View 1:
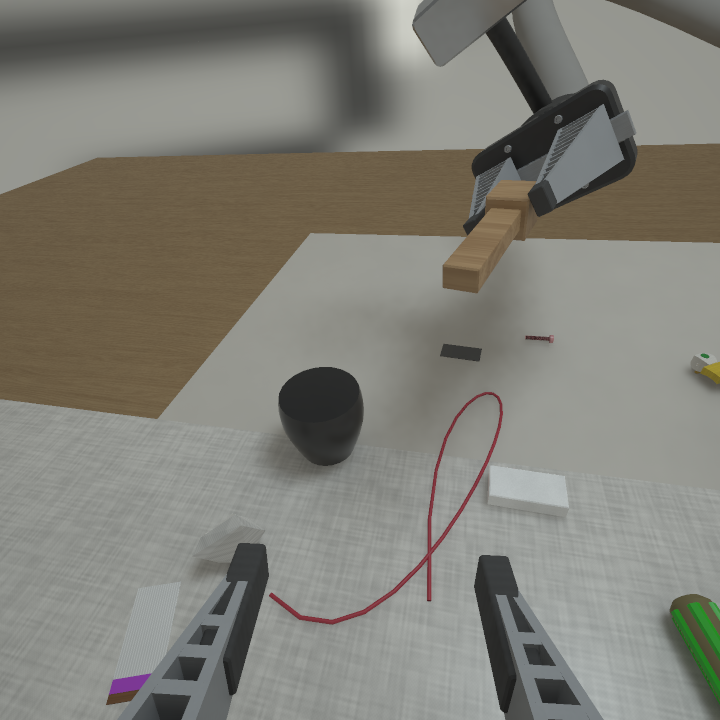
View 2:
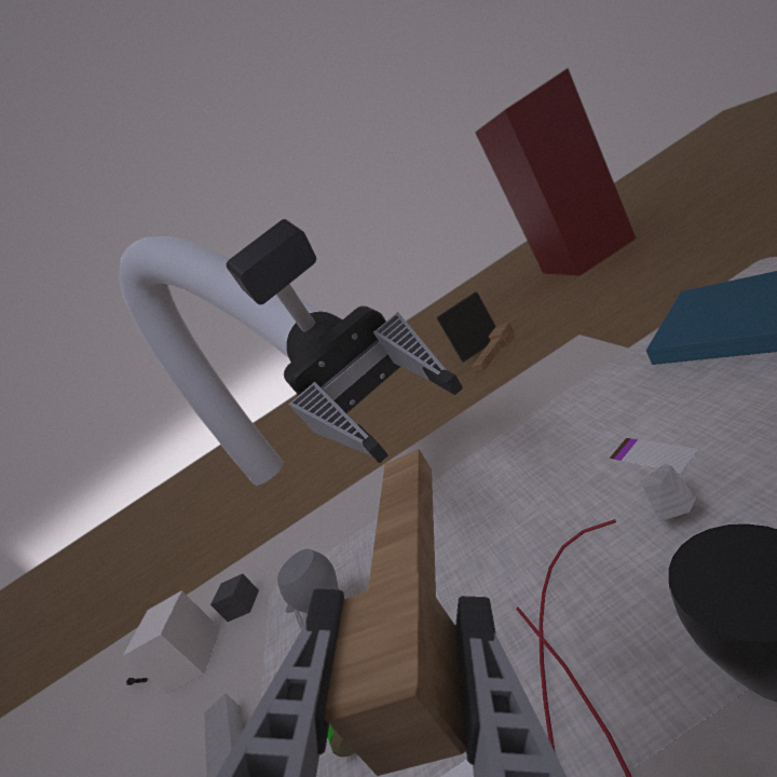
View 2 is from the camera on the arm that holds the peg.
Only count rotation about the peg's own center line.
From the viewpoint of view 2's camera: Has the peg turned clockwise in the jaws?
no
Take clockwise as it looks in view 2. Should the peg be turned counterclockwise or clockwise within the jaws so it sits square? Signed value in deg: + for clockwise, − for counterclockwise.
30
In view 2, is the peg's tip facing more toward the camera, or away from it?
away
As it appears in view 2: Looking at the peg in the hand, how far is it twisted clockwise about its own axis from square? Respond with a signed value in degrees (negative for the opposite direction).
-30
